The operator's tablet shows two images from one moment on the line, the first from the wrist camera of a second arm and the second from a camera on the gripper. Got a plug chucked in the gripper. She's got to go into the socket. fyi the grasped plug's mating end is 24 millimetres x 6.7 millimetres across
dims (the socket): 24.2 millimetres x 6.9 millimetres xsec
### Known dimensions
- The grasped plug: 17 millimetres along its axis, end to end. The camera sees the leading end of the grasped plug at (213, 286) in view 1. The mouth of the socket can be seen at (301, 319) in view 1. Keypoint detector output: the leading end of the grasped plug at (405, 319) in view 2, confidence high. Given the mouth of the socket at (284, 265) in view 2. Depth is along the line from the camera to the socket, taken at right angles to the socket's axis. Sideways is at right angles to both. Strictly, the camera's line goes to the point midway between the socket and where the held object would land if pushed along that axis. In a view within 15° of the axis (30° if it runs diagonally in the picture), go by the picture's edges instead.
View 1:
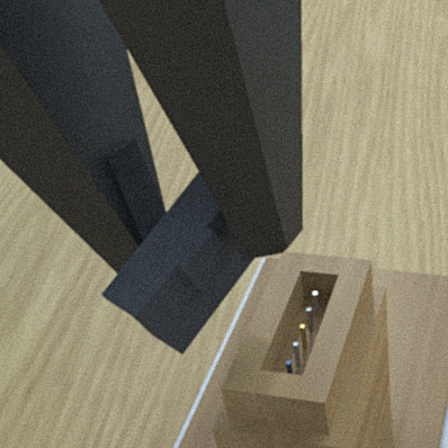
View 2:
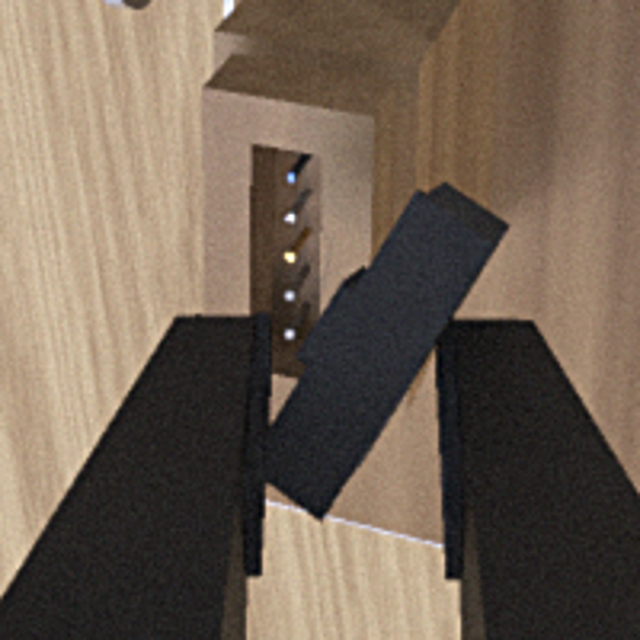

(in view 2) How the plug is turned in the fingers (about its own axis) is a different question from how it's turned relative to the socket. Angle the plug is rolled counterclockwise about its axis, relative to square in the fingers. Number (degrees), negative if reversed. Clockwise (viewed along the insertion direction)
-32
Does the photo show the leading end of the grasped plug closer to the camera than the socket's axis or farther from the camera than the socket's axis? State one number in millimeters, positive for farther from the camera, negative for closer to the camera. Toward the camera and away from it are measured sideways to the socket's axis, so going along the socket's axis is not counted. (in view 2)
-7.3
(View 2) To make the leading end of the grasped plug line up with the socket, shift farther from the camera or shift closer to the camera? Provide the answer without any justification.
farther
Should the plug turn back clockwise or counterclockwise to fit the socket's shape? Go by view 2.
counterclockwise
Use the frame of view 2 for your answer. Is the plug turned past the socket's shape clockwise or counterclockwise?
clockwise
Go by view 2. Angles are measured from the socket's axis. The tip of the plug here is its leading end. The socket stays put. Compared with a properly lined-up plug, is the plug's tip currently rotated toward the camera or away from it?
The tip is rotated 23° away from the camera.
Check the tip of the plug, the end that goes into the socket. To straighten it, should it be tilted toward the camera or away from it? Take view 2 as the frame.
Toward the camera
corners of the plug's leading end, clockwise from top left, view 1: (241, 220), (272, 237), (183, 355), (152, 336)
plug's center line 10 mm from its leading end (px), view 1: (190, 257)
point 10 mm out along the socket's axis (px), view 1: (295, 273)
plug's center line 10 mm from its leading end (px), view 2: (384, 340)
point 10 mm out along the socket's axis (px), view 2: (246, 324)
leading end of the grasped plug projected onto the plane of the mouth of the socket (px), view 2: (427, 277)
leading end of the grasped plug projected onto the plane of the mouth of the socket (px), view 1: (220, 317)
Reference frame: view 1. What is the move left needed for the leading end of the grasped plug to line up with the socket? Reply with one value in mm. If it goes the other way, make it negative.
-13.2
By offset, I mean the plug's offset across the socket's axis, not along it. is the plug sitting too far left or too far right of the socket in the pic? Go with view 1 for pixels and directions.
too far left
